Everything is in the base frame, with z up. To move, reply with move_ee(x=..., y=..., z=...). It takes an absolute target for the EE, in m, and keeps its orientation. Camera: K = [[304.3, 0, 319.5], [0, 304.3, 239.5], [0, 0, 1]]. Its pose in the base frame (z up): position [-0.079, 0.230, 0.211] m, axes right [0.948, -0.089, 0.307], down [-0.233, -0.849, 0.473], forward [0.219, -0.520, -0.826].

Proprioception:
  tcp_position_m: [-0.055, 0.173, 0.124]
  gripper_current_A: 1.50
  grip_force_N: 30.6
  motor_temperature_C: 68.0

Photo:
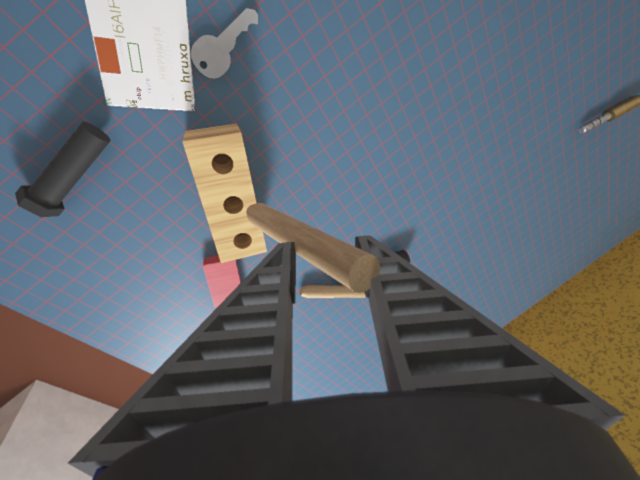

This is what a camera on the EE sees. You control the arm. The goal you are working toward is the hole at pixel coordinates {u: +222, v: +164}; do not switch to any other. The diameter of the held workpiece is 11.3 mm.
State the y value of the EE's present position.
0.173 m
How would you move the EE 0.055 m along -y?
move_ee(x=-0.055, y=0.118, z=0.124)
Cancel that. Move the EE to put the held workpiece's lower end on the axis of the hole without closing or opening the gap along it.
move_ee(x=-0.064, y=0.188, z=0.124)
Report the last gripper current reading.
1.50 A
